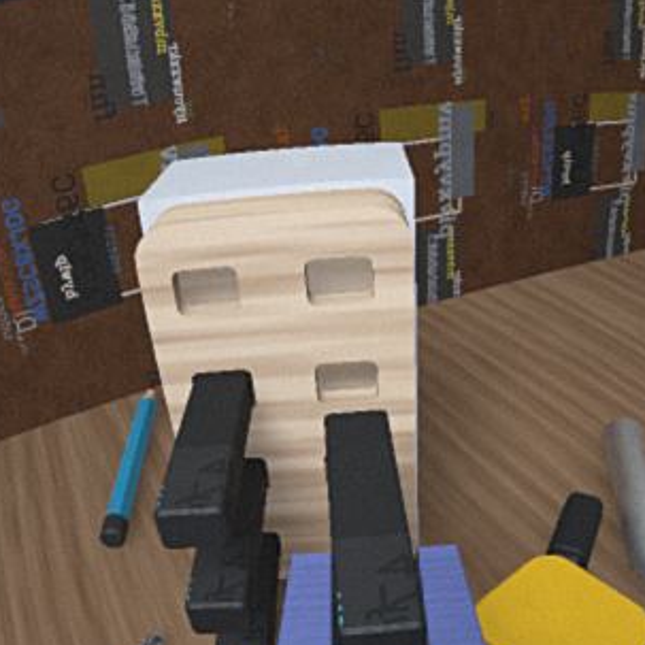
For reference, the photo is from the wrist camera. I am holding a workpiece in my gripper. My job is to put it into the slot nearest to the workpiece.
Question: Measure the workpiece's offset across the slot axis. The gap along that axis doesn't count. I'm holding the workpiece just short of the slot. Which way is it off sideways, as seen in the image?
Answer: Right.
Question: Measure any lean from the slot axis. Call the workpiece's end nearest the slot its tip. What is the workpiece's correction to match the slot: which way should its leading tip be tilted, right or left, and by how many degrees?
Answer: Right, 3 degrees
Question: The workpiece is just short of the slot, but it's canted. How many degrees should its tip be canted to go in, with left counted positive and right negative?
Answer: -3°
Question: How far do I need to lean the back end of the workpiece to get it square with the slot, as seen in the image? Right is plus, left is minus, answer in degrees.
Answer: -3°
